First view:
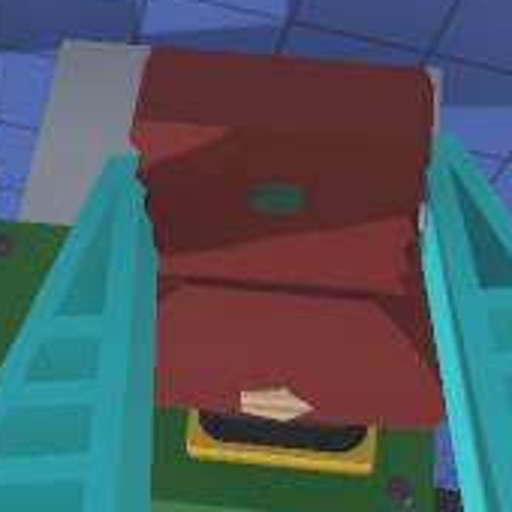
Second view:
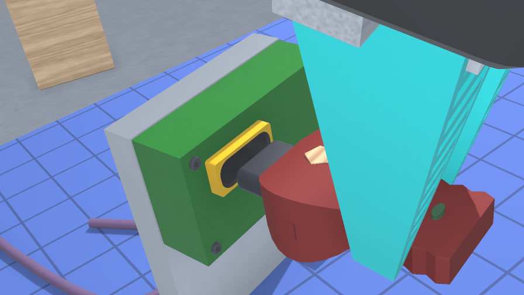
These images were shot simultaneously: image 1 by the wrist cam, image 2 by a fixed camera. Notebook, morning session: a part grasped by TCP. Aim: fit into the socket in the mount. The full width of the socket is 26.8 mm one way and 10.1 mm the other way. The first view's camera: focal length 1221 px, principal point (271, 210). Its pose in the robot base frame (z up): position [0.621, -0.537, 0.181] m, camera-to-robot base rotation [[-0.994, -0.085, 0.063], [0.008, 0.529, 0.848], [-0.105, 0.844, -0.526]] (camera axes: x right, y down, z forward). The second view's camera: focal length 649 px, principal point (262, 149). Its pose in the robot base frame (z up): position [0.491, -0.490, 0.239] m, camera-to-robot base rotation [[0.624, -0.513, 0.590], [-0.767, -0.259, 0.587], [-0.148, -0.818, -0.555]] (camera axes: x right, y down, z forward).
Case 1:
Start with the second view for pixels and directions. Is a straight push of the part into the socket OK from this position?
Yes. It's lined up and straight, so guide it straight in.

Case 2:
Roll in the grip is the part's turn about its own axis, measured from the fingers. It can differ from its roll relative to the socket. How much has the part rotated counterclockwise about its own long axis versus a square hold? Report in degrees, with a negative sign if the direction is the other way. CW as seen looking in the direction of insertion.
-8.9
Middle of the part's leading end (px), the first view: (283, 399)
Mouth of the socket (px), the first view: (283, 413)
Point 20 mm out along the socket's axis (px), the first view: (283, 363)
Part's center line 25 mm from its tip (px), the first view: (283, 332)
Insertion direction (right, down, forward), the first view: [0.01, 0.53, 0.85]
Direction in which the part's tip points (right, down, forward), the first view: [0.01, 0.53, 0.85]
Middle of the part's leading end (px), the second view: (258, 163)
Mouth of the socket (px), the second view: (246, 159)
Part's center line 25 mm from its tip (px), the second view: (313, 183)
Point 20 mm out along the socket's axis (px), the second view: (288, 174)
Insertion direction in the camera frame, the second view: [-0.77, -0.26, 0.59]
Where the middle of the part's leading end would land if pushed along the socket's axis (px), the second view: (246, 159)
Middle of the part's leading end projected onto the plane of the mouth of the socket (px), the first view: (283, 412)
